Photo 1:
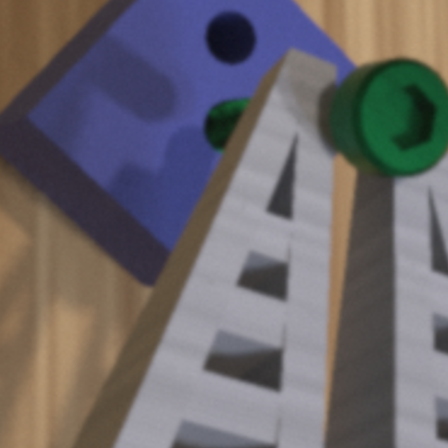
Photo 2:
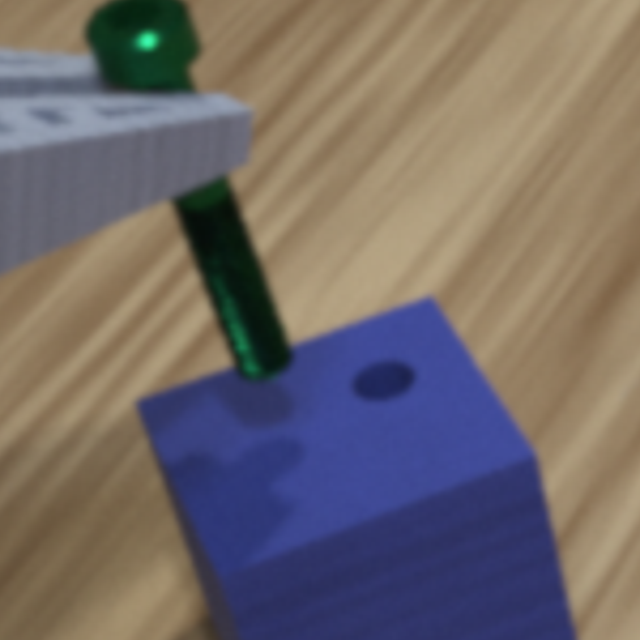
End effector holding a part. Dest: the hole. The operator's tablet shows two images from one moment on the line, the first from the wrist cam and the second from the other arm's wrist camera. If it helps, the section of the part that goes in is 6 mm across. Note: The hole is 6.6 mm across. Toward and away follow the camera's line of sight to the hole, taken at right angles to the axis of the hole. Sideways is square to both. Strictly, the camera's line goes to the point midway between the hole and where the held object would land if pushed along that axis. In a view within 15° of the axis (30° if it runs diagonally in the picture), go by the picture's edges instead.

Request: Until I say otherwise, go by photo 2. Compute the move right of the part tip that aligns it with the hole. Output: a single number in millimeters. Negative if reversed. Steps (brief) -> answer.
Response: Tip at (265, 363), hole at (383, 381)
Gap along the axis ≈ 10.6 mm
Pushed straight in, it lands at (290, 443)
Its miss has a component of 107.3 px left
Scale that way ≈ 10.01 px/mm
Offset = 107.3 / 10.01 = 10.7 mm
Answer: 10.7

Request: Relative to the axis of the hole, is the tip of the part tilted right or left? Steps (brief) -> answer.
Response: Tip at (265, 363)
30 mm back along its center line: (172, 117)
If it were straight, that would be at (187, 109)
The difference has a component of 16.8 px left
At about 11.45 px/mm, that's 16.8 / 11.45 = 1.5 mm
Its back end leans asin(1.5 / 30) = 3° that way, so its tip points right
Answer: Right

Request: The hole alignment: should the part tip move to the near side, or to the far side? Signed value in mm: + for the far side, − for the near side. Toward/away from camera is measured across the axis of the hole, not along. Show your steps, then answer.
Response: Photo 2: tip at (265, 363), hole at (383, 381)
Photo 1: tip at (227, 126), hole at (231, 37)
Let g be the gap along the axis, d the offset away from photo 2's camera, and s the offset to the right in photo 2
s ≈ -10.7 mm
In photo 2 it looks 4.5 mm out along the axis: 0.79 g + 0.61 d + 0.02 s = 4.5
In photo 1 it looks 8.9 mm across the axis (down is positive): -0.96 d - 0.29 s = 8.9
Solving: g = 10.6 mm, d = -6.0 mm
Answer: 6.0
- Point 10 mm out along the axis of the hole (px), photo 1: (263, 25)
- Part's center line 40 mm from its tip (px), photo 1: (401, 117)
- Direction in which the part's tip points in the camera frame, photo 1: [-0.42, 0.10, 0.90]
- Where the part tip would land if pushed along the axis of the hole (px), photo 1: (195, 133)

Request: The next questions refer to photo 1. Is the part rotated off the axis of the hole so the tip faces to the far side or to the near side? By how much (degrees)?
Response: Far side, 2 degrees

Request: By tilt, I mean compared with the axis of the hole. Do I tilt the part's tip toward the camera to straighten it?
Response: Yes.
